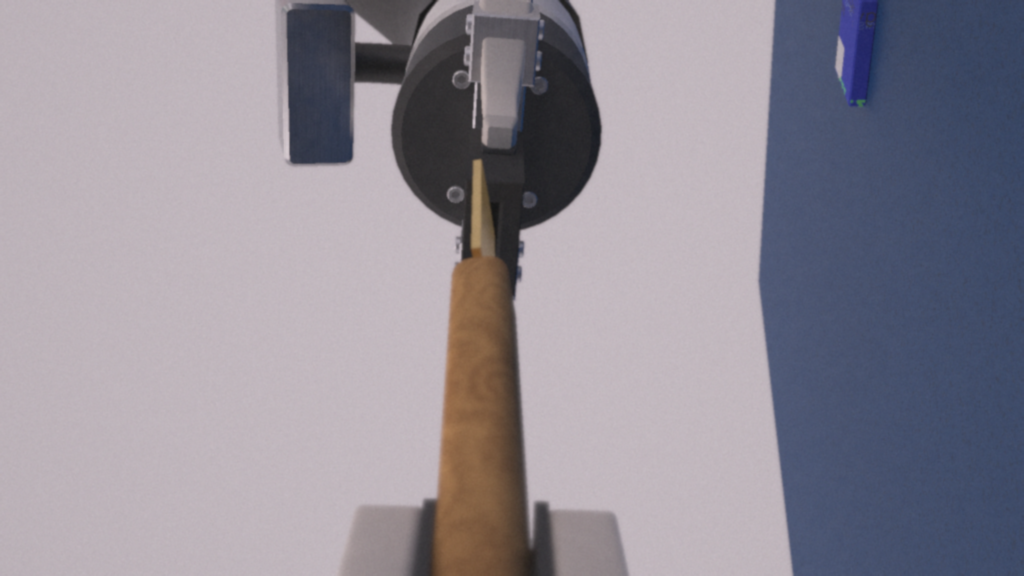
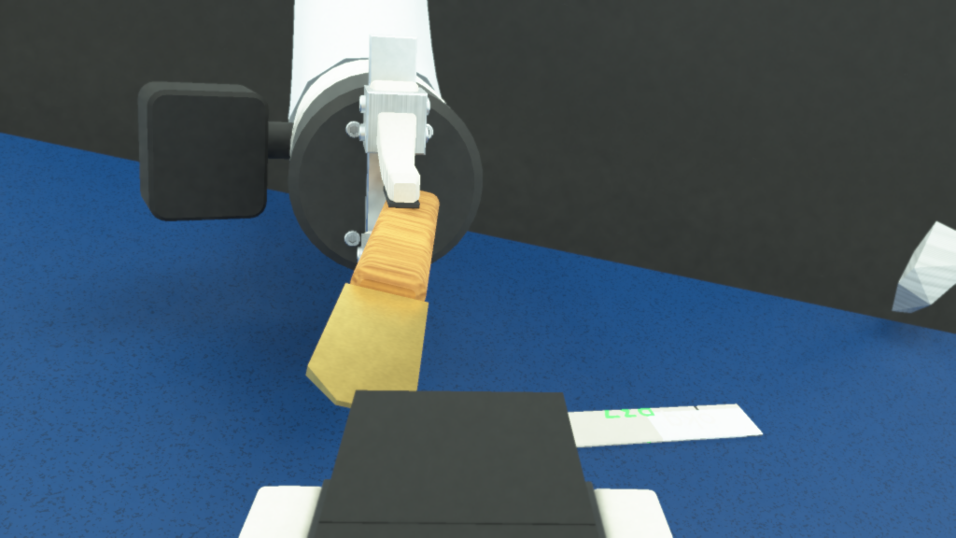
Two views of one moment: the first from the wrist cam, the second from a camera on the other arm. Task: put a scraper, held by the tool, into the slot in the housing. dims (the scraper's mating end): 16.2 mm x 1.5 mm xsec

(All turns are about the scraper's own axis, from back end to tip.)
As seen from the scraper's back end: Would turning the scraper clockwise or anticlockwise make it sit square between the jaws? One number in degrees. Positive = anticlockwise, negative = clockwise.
-11
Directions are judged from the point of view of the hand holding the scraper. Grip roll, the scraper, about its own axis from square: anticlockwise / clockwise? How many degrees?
anticlockwise, 11 deg
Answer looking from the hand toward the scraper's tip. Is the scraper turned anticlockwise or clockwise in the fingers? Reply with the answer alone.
anticlockwise
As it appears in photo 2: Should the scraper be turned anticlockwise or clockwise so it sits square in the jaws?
anticlockwise
